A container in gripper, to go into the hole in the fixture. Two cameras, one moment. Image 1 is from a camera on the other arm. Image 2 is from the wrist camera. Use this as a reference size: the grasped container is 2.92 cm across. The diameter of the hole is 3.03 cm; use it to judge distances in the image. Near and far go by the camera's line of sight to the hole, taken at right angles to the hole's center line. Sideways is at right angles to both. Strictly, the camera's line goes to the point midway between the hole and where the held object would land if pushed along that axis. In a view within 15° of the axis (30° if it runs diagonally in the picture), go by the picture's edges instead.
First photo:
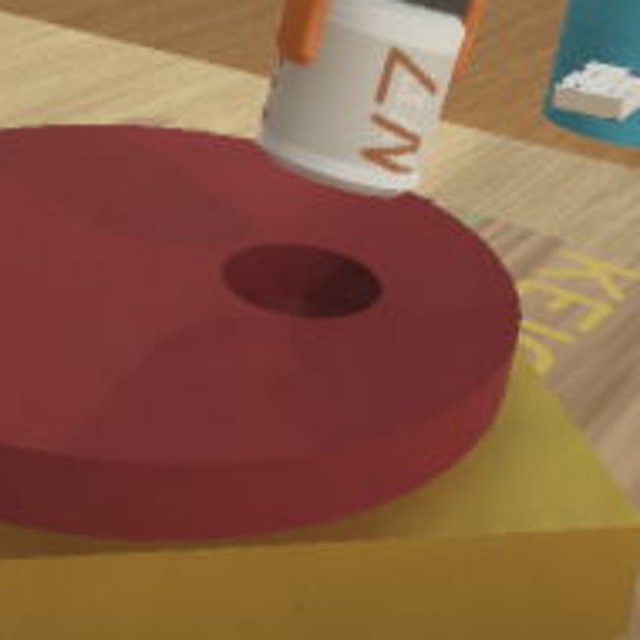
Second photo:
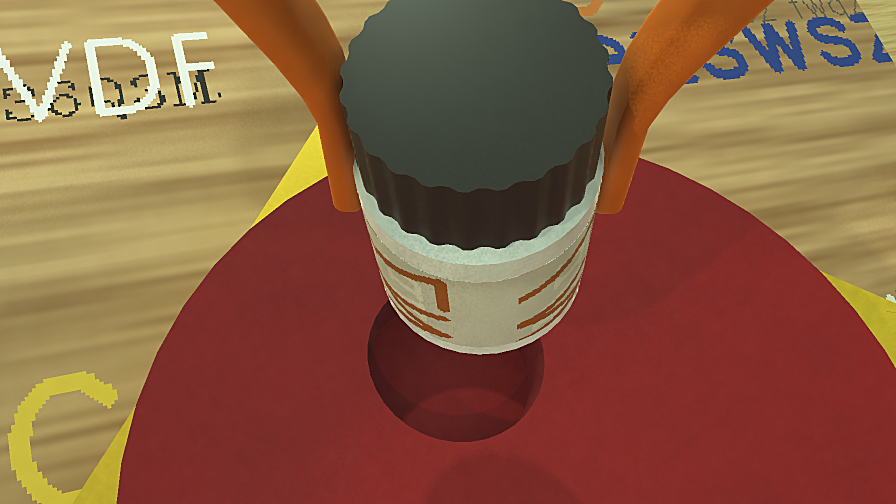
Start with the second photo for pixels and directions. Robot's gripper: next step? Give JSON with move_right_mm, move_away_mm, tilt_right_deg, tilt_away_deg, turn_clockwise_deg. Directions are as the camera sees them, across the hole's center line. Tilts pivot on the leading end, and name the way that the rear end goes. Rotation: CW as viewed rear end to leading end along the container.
{"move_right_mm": 1.9, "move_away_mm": -4.1, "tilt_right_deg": 10, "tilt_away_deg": 7, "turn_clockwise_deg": 0}
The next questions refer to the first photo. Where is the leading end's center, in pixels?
(333, 171)
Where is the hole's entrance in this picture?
(301, 278)
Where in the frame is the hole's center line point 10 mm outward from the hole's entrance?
(308, 229)
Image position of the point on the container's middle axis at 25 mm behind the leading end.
(374, 32)
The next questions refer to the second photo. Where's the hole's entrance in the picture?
(457, 354)
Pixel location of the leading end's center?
(481, 265)
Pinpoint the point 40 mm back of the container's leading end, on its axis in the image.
(475, 98)
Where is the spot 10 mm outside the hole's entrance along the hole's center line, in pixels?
(467, 329)
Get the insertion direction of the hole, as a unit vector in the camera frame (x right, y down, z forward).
[-0.16, 0.49, 0.86]
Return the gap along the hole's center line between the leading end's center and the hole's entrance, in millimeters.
23 mm
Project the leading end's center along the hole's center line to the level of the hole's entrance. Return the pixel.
(455, 329)
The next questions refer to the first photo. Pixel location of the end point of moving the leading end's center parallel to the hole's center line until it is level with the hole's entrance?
(316, 288)
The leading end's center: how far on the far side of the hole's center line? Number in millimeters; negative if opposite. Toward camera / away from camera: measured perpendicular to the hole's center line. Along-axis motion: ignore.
-3
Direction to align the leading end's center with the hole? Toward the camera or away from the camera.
away
